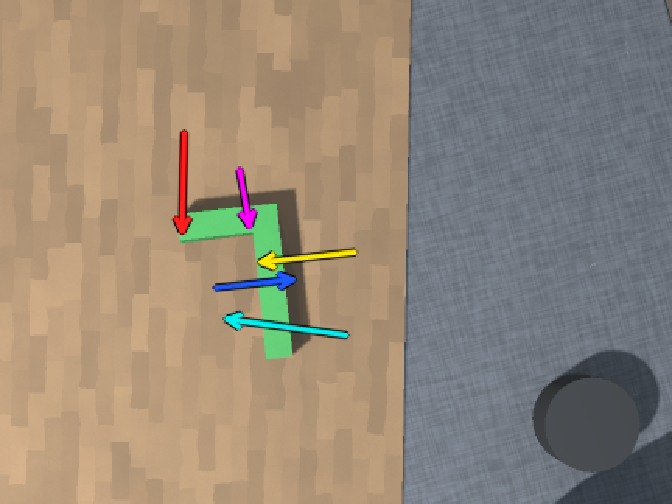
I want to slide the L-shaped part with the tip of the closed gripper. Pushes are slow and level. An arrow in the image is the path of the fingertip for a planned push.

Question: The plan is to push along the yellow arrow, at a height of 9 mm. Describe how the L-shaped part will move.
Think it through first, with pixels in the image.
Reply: The push goes from [354, 252] to [261, 262].
In the image, it goes mostly left.
The center of mass is at [253, 263].
The push's line passes through the center of mass.
Pushing left, through the center of mass, slides it with almost no turn.
Answer: It slides along with almost no turn.
